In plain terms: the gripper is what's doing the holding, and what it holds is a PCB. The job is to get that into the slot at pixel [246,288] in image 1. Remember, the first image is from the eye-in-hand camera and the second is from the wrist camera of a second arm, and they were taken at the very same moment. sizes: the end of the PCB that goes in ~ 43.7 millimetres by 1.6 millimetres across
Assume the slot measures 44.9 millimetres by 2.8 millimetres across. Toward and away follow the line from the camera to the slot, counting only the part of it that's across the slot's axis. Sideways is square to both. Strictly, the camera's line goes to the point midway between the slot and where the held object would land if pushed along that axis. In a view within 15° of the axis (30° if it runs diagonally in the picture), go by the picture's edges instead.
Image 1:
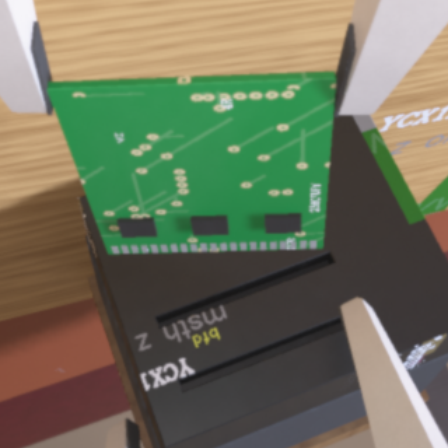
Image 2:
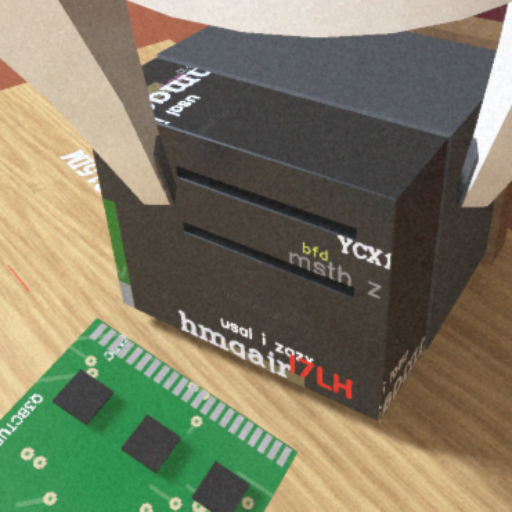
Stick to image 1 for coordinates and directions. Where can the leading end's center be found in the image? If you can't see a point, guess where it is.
[214, 247]
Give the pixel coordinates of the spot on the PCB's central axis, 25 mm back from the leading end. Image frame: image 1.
[206, 192]
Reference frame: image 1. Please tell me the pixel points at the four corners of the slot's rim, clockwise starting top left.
[155, 316], [330, 251], [334, 261], [159, 327]
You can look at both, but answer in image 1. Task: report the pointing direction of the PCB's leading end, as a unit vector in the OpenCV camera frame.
[0.07, 0.55, 0.83]
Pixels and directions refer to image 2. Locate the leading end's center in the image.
[195, 385]
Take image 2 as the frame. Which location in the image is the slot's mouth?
[263, 258]
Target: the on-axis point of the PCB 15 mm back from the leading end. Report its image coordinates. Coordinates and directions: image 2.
[144, 453]
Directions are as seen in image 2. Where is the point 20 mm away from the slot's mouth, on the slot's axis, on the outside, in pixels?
[208, 313]
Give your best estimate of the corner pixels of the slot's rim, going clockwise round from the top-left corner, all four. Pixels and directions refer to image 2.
[182, 222], [353, 288], [353, 298], [183, 231]
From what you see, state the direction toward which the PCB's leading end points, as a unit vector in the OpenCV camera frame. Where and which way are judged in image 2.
[0.44, -0.56, 0.70]
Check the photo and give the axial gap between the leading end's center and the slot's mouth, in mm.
36
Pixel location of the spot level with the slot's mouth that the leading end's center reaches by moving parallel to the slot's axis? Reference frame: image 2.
[298, 272]
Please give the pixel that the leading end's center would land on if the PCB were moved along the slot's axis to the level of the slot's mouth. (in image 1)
[211, 301]
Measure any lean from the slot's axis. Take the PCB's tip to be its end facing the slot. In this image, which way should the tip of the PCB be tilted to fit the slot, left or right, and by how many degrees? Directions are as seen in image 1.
Left, 5.1 degrees
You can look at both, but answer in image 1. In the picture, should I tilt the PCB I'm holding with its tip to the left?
Yes
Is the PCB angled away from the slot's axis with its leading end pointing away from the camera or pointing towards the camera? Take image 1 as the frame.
towards
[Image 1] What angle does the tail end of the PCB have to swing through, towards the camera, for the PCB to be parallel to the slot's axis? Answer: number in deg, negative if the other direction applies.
2.6
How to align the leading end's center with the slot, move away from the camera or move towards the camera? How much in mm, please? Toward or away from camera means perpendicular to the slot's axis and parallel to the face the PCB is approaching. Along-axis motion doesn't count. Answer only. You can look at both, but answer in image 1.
4 mm away
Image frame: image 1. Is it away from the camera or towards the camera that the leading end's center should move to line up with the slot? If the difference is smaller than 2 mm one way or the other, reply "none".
away
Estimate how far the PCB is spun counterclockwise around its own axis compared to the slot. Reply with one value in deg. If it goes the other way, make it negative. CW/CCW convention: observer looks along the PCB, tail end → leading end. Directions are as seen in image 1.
-21.2
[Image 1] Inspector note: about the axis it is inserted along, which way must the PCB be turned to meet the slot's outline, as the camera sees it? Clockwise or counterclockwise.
counterclockwise
